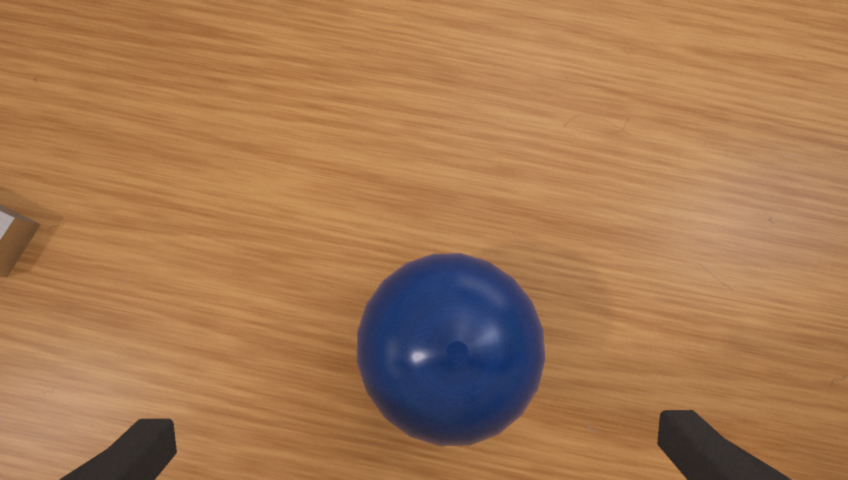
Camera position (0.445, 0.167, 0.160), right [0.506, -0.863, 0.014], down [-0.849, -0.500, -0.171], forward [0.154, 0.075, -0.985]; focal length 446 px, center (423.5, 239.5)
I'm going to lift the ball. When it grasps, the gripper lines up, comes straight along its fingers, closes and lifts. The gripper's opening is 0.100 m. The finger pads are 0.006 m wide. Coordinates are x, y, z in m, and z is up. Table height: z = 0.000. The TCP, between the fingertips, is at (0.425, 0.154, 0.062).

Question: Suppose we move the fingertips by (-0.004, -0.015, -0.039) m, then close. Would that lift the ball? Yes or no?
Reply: No
